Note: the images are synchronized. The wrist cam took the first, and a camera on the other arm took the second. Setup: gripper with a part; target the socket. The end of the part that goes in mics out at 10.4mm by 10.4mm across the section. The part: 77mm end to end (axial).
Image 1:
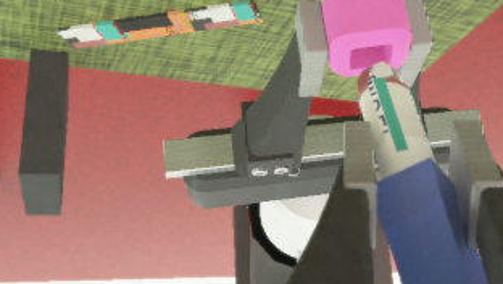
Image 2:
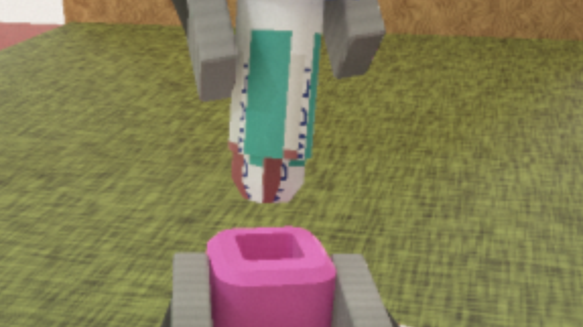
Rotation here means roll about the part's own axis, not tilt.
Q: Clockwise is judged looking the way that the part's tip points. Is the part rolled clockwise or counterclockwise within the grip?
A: counterclockwise
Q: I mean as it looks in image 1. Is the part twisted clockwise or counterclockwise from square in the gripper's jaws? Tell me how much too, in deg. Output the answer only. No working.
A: counterclockwise, 27°
